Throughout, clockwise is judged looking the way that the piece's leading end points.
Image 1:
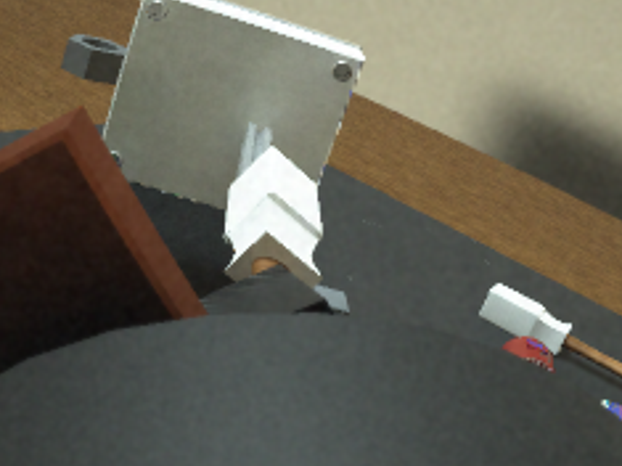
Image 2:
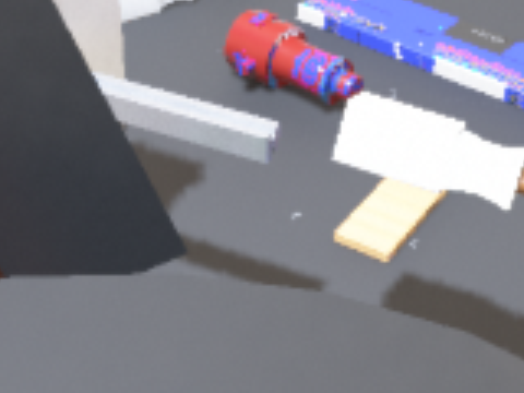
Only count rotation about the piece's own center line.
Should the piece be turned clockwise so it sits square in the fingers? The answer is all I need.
Yes
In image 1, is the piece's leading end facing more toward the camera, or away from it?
Away
